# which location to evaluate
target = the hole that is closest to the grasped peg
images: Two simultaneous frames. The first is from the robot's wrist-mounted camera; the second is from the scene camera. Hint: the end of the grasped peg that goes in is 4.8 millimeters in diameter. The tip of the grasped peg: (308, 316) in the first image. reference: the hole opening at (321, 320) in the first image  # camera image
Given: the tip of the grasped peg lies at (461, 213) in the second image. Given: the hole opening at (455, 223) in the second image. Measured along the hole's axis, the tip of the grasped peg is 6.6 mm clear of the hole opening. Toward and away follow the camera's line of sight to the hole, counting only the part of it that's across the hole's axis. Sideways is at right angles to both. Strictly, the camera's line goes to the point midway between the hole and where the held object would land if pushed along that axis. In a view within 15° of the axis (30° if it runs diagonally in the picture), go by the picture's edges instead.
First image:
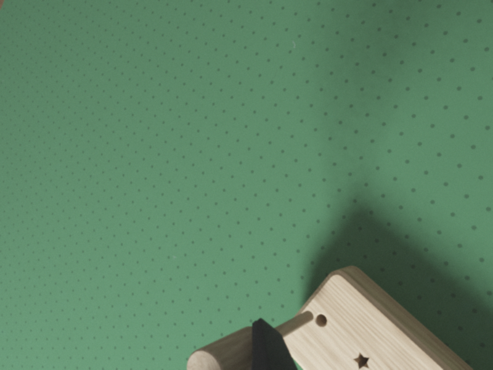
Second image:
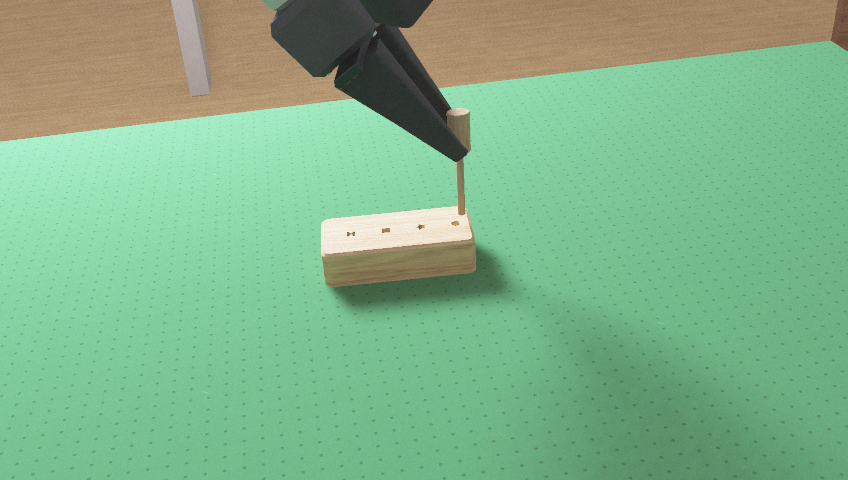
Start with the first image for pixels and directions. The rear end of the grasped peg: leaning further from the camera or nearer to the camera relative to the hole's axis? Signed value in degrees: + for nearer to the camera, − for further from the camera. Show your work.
If it were straight, the grasped peg would be seen about 25° from end-on
It's seen about 30° from end-on
Its rear end leans 30 - 25 = 5° further from the camera, so its tip points nearer to the camera
=> -5
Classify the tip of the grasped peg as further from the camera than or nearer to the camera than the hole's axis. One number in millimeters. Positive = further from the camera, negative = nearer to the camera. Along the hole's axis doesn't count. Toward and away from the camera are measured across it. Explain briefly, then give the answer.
The first image: tip at (308, 316), hole at (321, 320)
The second image: tip at (461, 213), hole at (455, 223)
Let g be the gap along the axis, d the offset away from the first image's camera, and s the offset downward in the first image
s ≈ -3.9 mm
In the first image it looks 3.8 mm out along the axis: 0.4 g + 0.92 d + 0.02 s = 3.8
In the second image it looks 5.9 mm out along the axis: 0.86 g + 0.51 d + 0.11 s = 5.9
Solving: g = 6.5 mm, d = 1.4 mm
=> +1.4
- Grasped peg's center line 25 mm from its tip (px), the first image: (280, 332)
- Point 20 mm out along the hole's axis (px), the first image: (304, 330)
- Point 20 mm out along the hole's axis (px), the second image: (454, 196)
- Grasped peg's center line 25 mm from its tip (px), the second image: (460, 178)
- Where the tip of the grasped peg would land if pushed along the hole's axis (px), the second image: (462, 222)
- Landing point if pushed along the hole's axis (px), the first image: (313, 313)
